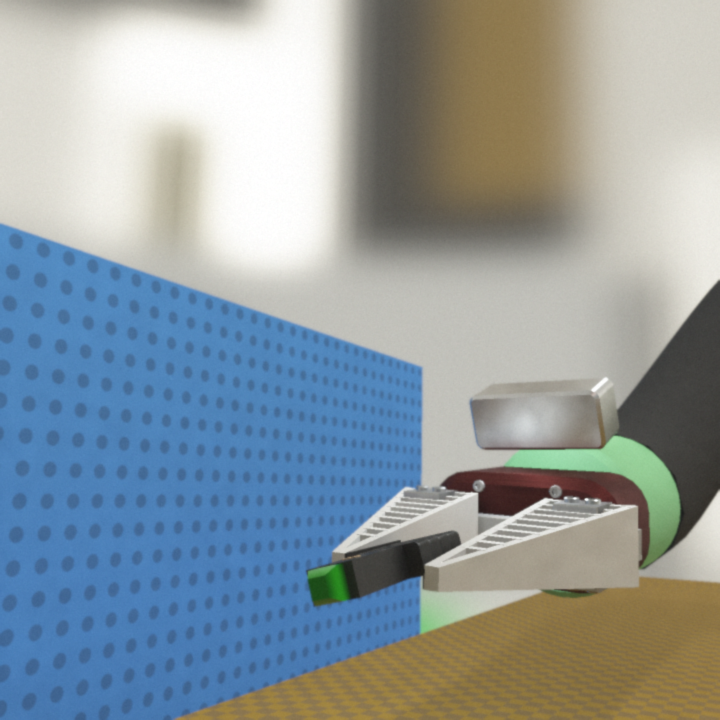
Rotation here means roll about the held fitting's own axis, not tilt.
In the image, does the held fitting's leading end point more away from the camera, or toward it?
toward
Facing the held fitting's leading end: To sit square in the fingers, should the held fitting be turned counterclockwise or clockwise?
clockwise
